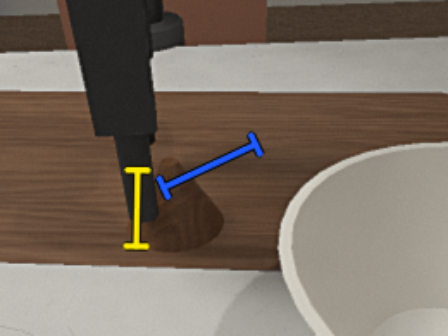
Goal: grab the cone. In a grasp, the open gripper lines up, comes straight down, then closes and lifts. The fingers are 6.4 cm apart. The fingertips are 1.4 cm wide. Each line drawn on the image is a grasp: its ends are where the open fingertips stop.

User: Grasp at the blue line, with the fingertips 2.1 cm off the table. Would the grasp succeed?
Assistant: No.
